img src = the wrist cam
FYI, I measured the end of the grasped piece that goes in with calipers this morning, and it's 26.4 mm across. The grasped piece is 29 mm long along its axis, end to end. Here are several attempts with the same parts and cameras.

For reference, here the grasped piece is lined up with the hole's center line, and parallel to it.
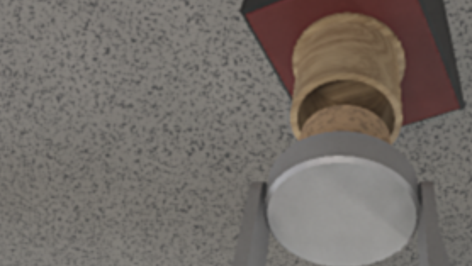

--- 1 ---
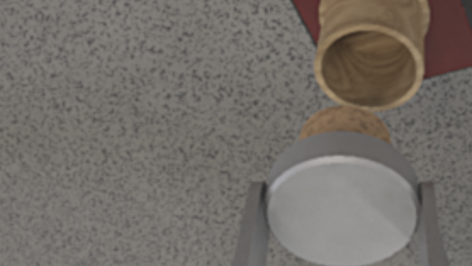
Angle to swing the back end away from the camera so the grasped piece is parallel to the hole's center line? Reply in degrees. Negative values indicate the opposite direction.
+4
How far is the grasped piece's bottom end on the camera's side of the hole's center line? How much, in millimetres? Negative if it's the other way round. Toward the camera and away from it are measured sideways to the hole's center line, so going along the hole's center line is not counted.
-7.8
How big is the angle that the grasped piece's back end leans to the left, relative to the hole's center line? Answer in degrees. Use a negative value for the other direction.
-3
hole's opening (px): (368, 70)

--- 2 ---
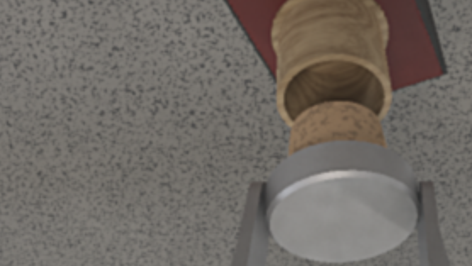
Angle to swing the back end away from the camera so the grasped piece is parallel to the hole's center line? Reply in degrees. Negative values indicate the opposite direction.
-3
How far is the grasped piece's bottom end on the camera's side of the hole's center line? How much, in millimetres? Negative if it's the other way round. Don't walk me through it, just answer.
-3.9
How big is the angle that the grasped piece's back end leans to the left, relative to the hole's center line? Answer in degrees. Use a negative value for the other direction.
-1
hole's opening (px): (334, 99)

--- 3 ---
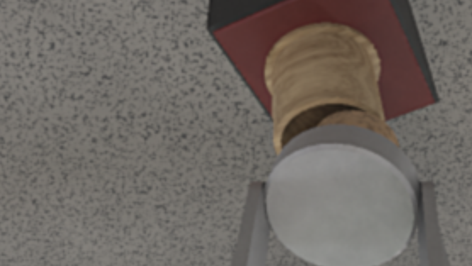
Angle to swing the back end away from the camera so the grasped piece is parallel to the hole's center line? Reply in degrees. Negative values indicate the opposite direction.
+16
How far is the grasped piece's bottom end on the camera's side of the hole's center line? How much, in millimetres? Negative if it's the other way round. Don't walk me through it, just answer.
-0.4
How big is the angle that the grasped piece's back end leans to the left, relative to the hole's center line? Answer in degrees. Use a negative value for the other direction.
+12
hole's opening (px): (330, 140)

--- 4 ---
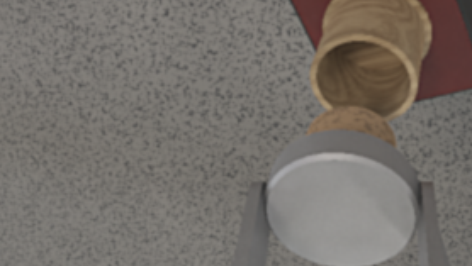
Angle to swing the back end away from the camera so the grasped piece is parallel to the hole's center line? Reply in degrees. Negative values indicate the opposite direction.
+3
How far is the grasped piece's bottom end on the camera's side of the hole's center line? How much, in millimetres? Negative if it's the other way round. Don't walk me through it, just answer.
-5.7
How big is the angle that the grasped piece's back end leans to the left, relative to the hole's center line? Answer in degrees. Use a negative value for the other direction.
-4
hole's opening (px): (363, 81)

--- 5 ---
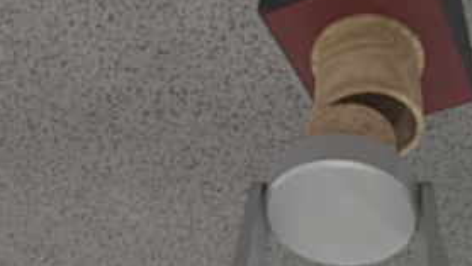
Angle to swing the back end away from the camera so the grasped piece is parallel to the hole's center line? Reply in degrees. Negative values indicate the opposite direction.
+5
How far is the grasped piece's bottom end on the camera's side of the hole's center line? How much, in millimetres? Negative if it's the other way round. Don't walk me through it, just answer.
+4.8
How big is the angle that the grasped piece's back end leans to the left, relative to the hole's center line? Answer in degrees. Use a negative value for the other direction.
+4
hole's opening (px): (368, 128)

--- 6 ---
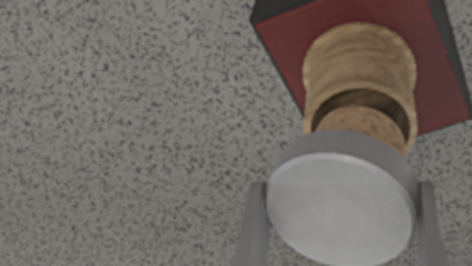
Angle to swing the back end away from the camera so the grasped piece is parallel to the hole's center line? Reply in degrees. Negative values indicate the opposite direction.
0
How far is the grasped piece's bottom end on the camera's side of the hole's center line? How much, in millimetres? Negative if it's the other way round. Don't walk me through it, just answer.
-0.1
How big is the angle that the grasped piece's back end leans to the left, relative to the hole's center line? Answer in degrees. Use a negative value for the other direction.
+11
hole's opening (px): (360, 130)
